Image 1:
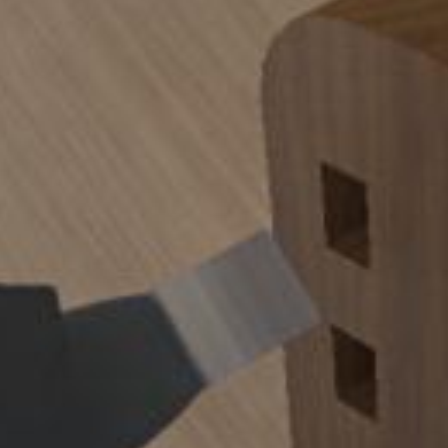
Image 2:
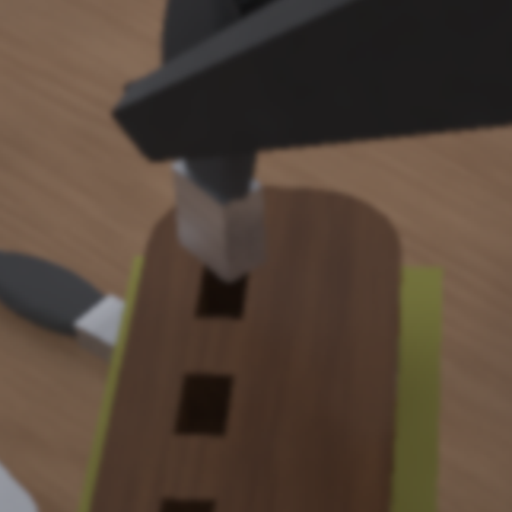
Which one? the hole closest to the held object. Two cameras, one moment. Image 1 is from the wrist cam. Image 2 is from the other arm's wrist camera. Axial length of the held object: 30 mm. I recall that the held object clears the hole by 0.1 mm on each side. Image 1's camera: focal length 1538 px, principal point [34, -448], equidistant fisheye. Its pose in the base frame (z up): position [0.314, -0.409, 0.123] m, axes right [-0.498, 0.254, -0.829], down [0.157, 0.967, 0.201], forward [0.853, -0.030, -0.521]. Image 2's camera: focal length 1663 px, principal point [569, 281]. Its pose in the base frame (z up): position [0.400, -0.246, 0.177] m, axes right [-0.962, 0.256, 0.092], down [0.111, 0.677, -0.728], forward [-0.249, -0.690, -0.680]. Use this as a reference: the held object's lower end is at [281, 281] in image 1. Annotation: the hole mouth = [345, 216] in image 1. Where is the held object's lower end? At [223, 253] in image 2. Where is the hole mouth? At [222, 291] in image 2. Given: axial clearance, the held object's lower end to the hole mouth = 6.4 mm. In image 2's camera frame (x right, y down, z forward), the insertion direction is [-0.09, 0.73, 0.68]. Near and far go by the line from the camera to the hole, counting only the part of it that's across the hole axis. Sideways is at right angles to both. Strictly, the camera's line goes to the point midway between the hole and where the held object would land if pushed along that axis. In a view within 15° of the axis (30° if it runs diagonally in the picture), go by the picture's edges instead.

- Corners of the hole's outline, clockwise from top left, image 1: [319, 159], [366, 183], [371, 271], [325, 247]
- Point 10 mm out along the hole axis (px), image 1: [232, 282]
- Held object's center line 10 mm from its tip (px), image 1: [160, 349]
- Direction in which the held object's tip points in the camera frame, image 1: [0.83, -0.20, 0.51]
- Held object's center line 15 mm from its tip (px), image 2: [213, 124]
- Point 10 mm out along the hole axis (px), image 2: [217, 211]
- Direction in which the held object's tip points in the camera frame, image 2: [-0.08, 0.73, 0.68]
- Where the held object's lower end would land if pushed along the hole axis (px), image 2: [226, 303]
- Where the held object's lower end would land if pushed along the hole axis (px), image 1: [352, 238]
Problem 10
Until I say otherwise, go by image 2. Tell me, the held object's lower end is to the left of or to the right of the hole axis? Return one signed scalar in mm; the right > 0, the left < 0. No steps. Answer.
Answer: 0.3
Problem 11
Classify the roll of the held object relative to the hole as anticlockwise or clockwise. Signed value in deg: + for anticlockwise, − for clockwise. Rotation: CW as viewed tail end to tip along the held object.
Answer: 44
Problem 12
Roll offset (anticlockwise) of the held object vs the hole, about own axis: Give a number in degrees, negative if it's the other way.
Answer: 44
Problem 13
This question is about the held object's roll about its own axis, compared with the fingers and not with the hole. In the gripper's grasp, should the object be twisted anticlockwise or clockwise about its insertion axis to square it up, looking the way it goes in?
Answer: Anticlockwise
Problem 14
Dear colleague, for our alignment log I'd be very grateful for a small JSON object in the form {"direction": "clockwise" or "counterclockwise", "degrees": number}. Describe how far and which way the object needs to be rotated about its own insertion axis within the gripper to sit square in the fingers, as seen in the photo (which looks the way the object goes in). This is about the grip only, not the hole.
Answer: {"direction": "counterclockwise", "degrees": 32}
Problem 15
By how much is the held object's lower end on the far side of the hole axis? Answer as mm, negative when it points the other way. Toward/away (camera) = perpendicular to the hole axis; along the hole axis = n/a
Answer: -1.8
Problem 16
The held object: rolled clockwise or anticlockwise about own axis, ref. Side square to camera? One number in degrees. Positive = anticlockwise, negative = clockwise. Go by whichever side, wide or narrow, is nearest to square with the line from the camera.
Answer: 35
